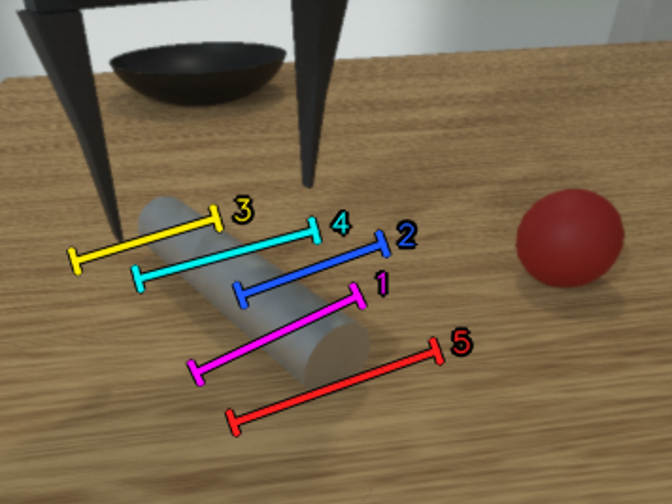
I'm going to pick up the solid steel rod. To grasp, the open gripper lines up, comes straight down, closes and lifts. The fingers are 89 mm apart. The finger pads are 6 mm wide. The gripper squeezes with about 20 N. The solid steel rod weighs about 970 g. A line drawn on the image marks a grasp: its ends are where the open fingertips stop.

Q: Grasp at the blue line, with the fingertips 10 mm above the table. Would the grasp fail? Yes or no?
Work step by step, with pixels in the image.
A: Open fingertips: [240, 295] and [382, 243]
Way in: a finger hits the solid steel rod at [234, 252].
Answer: Yes
